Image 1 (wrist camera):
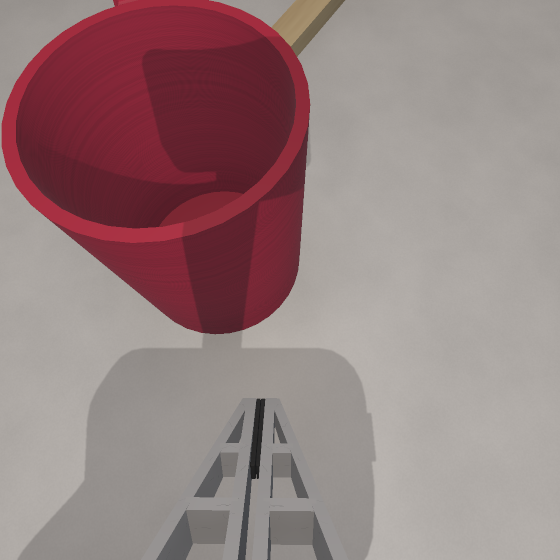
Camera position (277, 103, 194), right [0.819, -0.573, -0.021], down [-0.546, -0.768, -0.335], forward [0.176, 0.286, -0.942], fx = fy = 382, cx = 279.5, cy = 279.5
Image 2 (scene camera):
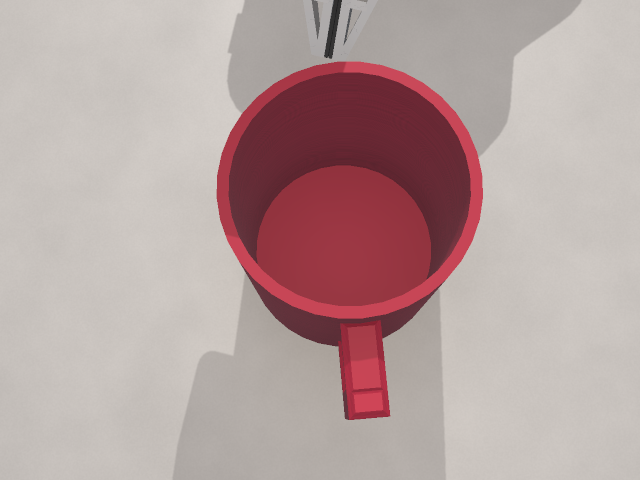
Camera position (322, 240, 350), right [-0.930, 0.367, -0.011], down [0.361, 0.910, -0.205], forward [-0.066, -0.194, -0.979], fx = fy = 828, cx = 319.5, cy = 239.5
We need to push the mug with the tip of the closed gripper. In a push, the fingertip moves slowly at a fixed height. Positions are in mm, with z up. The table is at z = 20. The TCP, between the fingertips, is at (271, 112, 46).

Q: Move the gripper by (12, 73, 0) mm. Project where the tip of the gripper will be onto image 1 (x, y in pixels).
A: (188, 240)

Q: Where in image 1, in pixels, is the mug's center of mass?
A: (199, 200)

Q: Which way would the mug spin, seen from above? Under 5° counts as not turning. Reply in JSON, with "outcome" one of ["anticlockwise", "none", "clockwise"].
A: {"outcome": "clockwise"}
